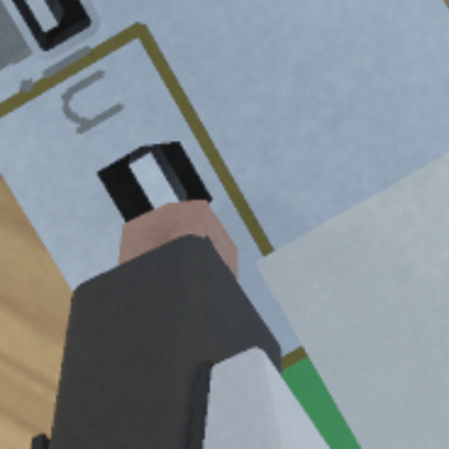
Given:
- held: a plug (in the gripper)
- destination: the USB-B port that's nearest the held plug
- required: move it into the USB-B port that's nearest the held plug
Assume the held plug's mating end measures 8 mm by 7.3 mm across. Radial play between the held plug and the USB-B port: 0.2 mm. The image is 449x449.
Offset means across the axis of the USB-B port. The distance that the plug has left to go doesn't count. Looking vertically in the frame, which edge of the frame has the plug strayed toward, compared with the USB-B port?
The bottom edge
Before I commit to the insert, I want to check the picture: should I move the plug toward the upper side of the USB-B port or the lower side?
Move it toward the upper side in the picture.
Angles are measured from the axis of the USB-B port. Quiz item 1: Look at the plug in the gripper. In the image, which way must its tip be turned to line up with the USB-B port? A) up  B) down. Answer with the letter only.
B
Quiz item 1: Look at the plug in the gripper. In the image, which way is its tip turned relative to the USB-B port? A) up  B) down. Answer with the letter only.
A
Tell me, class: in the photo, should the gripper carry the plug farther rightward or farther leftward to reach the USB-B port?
It should carry it farther leftward.
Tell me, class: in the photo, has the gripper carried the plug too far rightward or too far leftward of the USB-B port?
It has carried it too far rightward.
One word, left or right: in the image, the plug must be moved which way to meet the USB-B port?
left
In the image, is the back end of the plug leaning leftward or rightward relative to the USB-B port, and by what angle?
Leftward, 3°
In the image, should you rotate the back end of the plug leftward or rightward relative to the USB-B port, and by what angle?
Rightward, 3°
